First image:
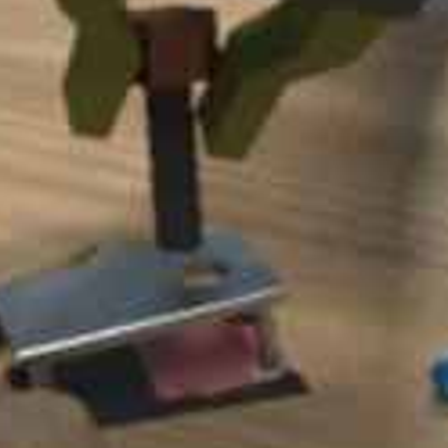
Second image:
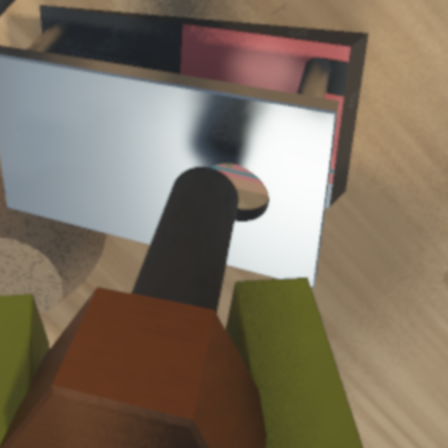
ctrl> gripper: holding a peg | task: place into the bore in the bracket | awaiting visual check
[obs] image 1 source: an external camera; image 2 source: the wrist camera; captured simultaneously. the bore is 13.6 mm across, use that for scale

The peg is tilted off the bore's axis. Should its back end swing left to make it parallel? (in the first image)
yes
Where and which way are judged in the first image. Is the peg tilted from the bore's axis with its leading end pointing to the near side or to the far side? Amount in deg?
11° to the near side
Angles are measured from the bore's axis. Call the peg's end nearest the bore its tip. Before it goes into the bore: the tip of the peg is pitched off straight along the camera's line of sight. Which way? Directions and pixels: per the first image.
Toward the lens
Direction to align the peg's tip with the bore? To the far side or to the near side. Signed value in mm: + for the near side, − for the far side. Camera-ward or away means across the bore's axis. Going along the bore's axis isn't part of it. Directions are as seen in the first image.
+3.2
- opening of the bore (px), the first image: (202, 273)
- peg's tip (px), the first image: (180, 248)
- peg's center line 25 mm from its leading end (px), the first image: (172, 152)
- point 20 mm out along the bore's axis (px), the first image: (191, 202)
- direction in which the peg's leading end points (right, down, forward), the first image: [0.06, 0.95, 0.30]
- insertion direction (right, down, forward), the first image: [0.11, 0.87, 0.47]
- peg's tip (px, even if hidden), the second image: (205, 192)
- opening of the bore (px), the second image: (233, 193)
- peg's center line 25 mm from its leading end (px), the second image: (180, 280)
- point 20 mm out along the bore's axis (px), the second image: (205, 270)
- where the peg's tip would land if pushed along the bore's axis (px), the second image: (214, 172)
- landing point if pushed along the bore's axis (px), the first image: (183, 270)
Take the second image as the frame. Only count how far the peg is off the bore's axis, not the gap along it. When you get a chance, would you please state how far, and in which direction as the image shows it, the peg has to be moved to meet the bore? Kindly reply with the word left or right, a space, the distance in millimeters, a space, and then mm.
right 4.7 mm
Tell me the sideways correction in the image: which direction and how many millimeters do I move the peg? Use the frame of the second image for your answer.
Right, 4.7 mm
